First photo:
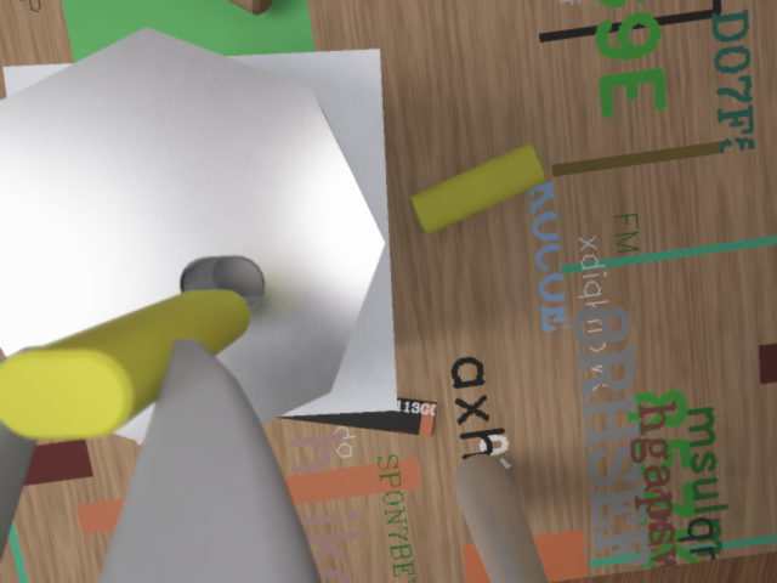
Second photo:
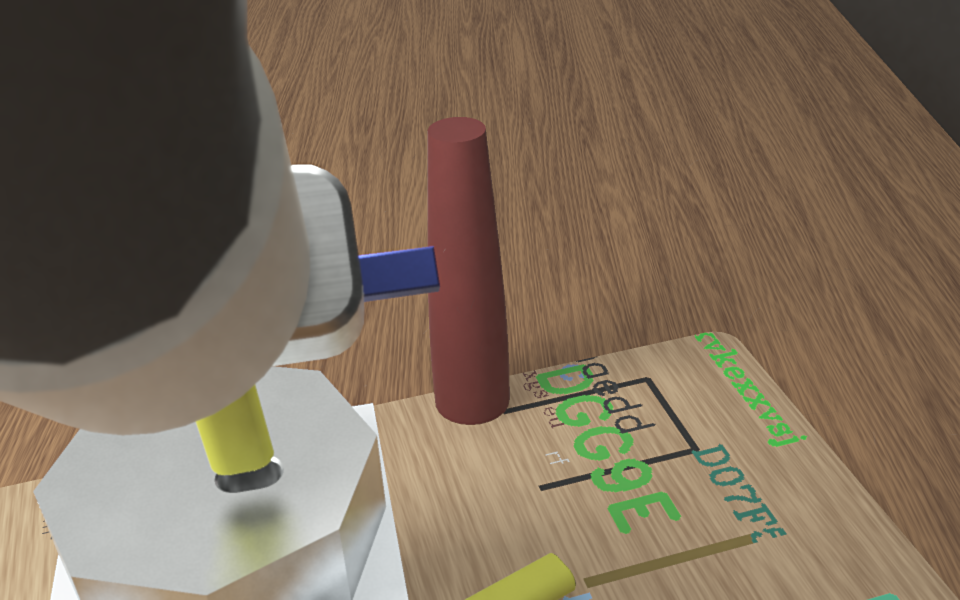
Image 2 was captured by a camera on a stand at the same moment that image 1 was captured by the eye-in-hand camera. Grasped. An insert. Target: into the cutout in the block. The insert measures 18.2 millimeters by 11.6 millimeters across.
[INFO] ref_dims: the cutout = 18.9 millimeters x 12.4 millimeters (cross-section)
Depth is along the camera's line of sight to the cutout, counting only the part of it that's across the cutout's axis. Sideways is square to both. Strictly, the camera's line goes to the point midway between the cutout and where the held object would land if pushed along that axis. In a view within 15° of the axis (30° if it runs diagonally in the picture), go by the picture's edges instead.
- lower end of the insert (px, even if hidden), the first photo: [210, 315]
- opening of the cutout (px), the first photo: [222, 284]
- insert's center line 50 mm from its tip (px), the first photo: [83, 383]
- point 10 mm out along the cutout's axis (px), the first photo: [209, 290]
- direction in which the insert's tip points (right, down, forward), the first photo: [0.03, -0.14, 0.99]
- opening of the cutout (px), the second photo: [249, 474]
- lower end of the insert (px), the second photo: [243, 460]
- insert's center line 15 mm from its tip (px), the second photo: [231, 421]
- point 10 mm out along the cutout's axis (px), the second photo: [243, 449]
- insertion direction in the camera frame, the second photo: [0.04, 0.82, 0.57]
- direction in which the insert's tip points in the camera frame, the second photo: [0.09, 0.81, 0.58]
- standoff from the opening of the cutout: 11 mm
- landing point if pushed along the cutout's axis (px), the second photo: [249, 487]
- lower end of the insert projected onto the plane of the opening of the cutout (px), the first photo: [224, 307]
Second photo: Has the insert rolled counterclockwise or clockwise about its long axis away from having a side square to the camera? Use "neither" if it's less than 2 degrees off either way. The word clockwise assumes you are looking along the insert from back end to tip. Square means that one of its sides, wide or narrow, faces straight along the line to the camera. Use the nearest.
clockwise
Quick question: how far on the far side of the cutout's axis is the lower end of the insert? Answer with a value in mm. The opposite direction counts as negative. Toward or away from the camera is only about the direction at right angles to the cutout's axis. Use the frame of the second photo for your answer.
-5
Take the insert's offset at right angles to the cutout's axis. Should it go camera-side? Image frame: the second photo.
No.
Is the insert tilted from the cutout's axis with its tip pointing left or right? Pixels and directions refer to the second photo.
right
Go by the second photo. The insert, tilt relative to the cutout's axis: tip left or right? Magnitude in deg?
right, 3 degrees
